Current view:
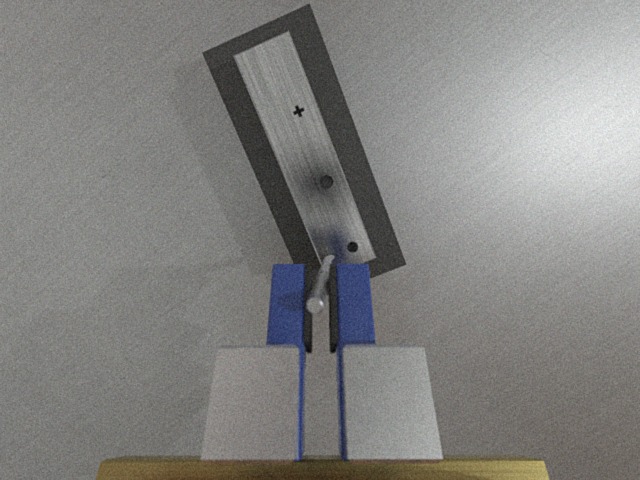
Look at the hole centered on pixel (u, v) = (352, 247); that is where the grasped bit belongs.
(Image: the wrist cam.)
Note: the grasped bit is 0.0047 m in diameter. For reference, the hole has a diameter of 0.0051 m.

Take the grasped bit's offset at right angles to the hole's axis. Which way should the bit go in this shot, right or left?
It should go right.

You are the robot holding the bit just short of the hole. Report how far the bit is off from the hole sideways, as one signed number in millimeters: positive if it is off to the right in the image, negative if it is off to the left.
-10.4 mm

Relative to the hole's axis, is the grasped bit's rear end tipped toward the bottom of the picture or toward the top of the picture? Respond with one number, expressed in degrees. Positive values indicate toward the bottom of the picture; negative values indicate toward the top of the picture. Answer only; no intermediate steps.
0.5

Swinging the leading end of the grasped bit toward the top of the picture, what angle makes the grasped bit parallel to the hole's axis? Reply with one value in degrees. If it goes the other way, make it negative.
-0.5

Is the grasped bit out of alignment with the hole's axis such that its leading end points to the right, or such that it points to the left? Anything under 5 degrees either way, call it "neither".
Right

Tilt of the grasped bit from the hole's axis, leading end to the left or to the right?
Right

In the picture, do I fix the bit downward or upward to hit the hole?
Fix it upward in the picture.

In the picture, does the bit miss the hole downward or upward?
It misses downward in the picture.

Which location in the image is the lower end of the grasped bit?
[329, 257]

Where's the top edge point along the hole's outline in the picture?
[352, 241]

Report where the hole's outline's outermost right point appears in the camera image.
[358, 247]

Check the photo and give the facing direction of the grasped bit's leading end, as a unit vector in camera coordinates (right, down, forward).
[0.11, -0.18, 0.98]

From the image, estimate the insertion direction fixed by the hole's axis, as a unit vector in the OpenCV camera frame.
[0.00, -0.17, 0.98]

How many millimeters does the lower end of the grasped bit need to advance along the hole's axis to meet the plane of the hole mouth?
Can't tell exactly when looking along the axis: about 0 to 10 mm. A side view would help.

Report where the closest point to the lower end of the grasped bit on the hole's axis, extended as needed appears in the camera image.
[353, 248]

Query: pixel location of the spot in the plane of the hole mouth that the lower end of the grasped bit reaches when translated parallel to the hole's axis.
[329, 256]
